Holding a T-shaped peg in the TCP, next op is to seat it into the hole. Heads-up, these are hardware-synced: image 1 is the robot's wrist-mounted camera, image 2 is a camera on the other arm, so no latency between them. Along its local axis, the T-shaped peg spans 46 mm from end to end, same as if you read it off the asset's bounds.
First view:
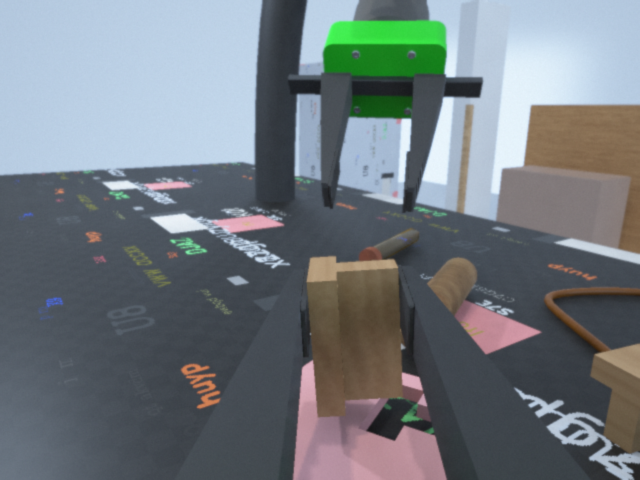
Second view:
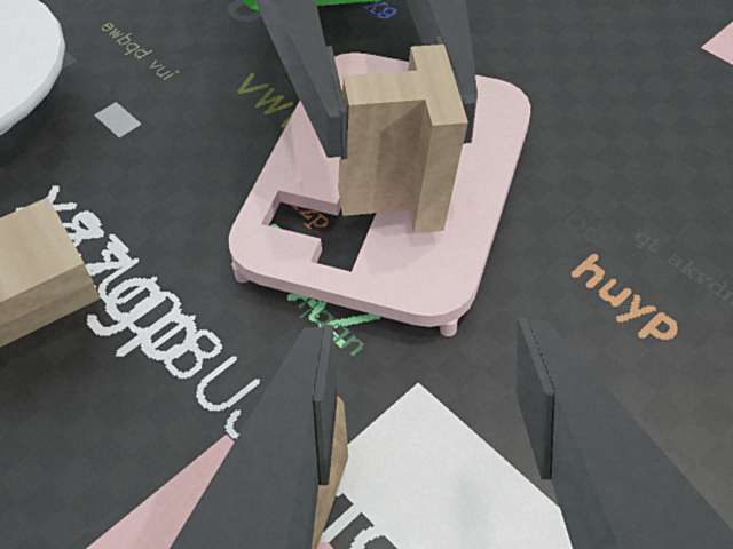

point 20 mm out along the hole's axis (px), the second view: (313, 175)
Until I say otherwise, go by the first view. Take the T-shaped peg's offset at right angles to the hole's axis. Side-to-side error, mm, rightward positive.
-21.7 mm
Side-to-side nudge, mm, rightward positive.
21.7 mm
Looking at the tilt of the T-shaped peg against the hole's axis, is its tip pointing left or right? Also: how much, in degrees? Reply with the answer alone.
right, 5°
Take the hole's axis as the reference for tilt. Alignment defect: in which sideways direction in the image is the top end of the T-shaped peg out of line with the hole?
Left
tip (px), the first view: (359, 391)
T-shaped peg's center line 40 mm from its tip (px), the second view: (399, 103)
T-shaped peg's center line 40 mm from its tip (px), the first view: (353, 284)
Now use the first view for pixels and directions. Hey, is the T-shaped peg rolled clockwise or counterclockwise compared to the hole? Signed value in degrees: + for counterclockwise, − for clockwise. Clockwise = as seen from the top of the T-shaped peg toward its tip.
+28
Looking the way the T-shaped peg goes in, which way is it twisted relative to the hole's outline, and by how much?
Counterclockwise, 28°
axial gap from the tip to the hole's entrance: 0.82 cm
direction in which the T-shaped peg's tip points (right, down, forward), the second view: [-0.06, 0.55, 0.83]
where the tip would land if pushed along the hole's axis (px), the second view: (387, 214)
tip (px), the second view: (387, 197)
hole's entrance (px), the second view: (318, 218)
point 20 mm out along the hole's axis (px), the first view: (424, 366)
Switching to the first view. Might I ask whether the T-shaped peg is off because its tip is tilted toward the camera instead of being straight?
Yes
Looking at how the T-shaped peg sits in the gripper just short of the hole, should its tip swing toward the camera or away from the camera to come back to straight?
Its tip should swing 2° away from the camera.
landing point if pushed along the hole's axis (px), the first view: (358, 411)
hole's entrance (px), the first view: (420, 417)
